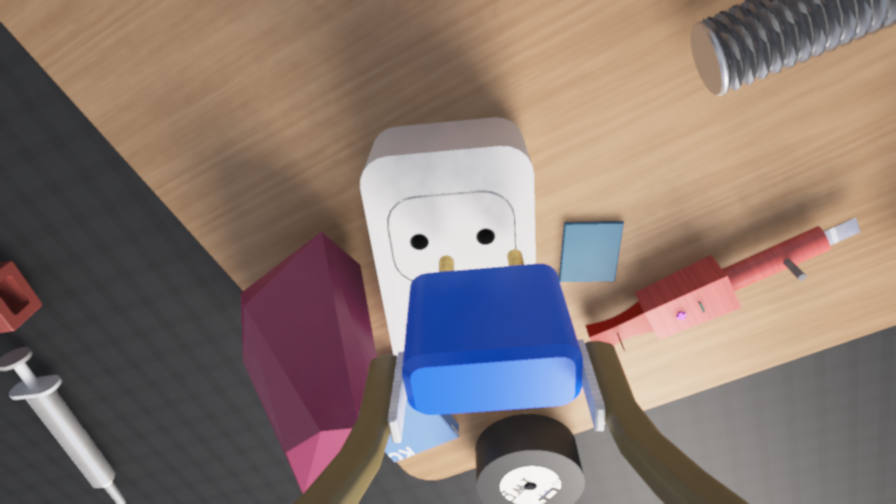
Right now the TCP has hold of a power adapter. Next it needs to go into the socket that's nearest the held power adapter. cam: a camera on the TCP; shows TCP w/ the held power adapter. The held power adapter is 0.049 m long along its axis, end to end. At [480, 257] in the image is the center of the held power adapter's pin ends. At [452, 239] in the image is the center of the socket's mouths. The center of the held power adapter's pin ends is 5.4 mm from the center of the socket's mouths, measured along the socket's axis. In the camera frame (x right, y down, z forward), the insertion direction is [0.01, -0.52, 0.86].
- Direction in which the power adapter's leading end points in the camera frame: [0.00, -0.53, 0.84]
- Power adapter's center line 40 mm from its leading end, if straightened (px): [487, 355]
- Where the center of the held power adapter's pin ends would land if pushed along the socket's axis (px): [479, 247]

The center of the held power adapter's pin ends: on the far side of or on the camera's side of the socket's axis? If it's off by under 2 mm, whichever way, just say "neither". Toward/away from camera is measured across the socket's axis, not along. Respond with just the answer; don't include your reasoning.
Far side

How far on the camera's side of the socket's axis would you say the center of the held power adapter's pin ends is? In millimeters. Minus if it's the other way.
-3.1

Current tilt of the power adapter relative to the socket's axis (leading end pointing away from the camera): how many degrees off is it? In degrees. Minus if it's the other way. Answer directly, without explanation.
-1.3

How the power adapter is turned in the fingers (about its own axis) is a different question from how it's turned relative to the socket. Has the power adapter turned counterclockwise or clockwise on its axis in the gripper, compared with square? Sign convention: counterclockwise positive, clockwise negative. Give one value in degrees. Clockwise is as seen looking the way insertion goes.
0.0

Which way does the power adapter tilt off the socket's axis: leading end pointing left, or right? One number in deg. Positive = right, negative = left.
-1.0

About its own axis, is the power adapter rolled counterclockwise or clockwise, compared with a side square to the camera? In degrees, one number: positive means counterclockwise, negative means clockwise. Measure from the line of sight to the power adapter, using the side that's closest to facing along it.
-1.0
